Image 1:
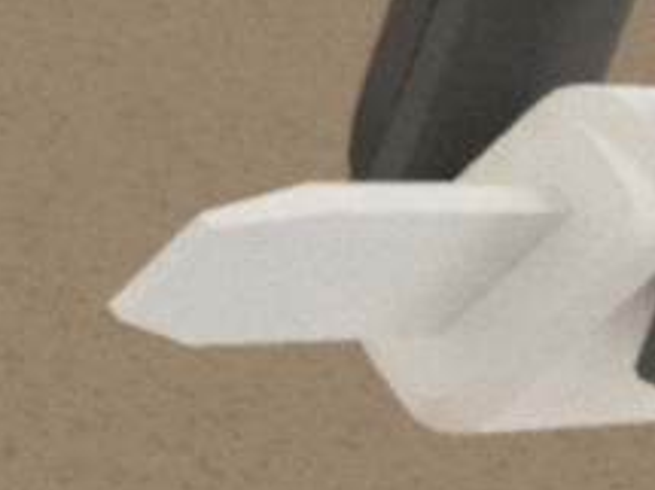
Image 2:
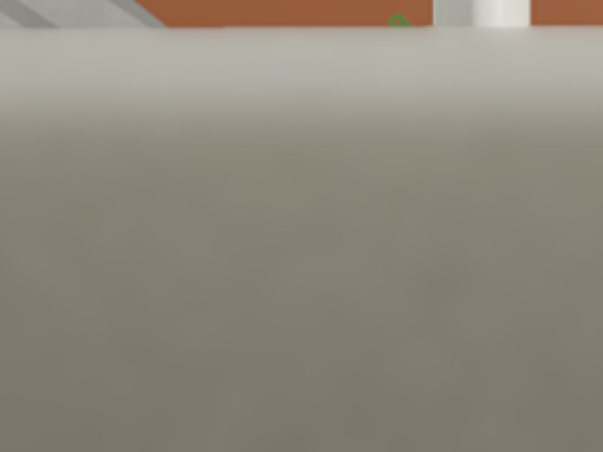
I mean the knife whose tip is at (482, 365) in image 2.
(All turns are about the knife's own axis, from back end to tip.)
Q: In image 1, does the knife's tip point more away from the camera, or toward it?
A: toward
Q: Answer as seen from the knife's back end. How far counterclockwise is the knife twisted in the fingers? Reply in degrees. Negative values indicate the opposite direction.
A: 28
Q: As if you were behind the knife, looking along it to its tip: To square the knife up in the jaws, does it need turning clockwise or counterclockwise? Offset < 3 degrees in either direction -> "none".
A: clockwise
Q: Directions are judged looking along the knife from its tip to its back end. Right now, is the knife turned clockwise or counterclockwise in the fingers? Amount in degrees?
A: 28 degrees clockwise
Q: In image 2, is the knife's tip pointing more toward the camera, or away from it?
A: away
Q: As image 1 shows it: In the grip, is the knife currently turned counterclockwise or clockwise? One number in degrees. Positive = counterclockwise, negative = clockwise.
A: -28
